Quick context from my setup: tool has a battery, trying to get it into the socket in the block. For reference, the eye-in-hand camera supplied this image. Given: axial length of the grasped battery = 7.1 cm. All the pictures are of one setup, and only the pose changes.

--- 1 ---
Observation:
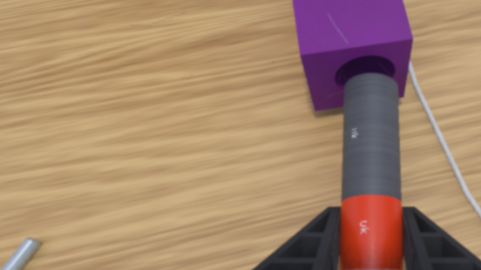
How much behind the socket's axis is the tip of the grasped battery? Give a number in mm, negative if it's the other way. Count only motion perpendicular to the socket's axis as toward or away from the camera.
2.6
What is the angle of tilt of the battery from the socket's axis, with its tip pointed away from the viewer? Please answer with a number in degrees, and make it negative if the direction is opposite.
1
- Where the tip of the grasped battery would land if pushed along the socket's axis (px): (369, 78)

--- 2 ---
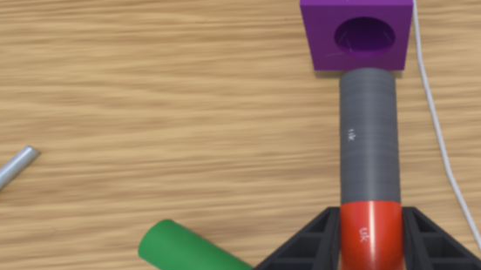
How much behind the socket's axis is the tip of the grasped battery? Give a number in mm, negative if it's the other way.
-0.2
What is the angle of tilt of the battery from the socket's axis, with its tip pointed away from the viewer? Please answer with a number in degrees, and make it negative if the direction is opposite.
-7
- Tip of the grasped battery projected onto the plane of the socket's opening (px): (367, 38)

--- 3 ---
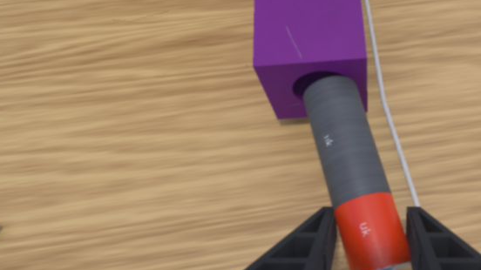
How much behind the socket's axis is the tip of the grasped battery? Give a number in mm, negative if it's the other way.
-1.0
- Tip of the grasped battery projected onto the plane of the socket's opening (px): (329, 87)

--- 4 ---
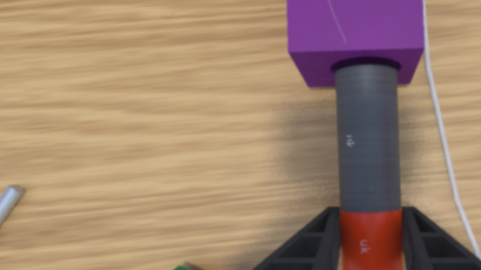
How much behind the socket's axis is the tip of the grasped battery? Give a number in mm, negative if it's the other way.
2.1
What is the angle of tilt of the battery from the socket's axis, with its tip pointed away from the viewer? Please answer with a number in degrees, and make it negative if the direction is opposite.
-3
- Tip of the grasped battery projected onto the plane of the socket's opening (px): (365, 70)

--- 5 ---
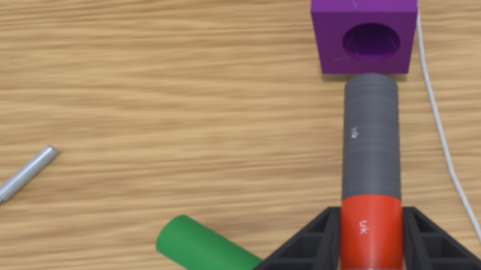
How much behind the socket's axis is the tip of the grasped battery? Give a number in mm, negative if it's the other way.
0.0
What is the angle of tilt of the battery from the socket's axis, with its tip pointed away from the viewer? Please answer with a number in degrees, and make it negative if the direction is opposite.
0
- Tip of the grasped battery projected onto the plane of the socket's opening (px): (371, 43)

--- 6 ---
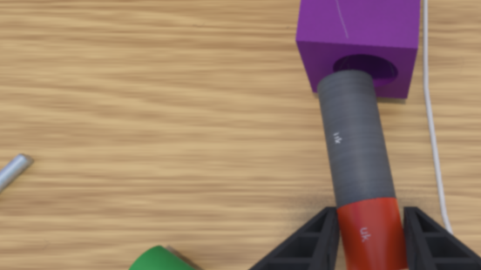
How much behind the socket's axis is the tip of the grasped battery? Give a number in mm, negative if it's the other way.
5.0
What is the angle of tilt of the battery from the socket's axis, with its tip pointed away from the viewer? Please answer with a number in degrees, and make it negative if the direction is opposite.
2
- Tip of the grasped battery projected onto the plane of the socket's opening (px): (345, 76)

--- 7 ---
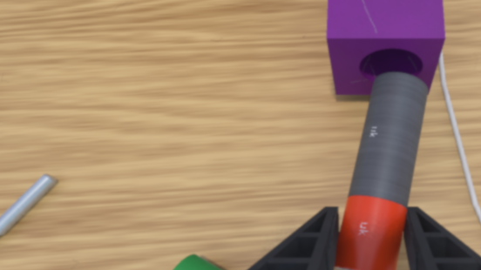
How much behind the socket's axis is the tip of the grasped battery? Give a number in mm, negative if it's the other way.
3.9
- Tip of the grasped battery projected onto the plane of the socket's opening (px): (400, 73)
